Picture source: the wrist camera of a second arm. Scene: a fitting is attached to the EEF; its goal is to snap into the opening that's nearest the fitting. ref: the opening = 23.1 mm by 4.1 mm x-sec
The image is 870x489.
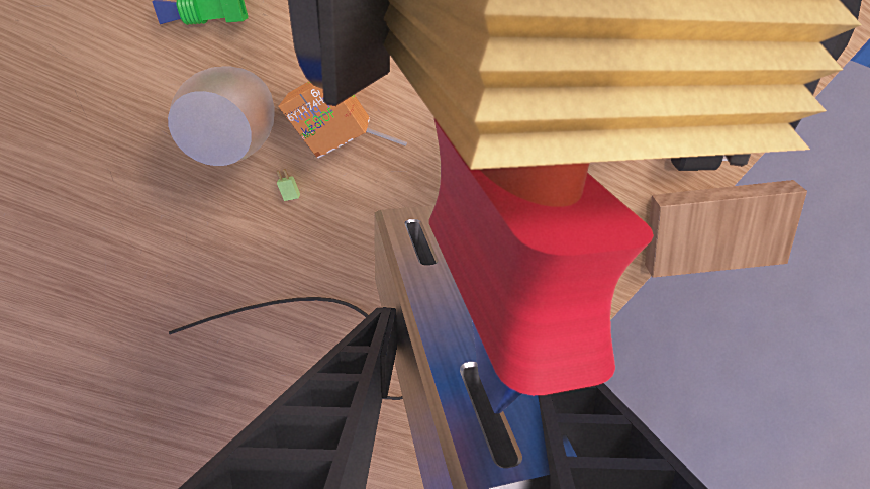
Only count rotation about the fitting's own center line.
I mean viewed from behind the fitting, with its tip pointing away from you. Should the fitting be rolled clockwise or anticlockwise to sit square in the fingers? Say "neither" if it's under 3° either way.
clockwise
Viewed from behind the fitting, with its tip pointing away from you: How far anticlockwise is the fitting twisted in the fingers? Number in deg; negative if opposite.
+30
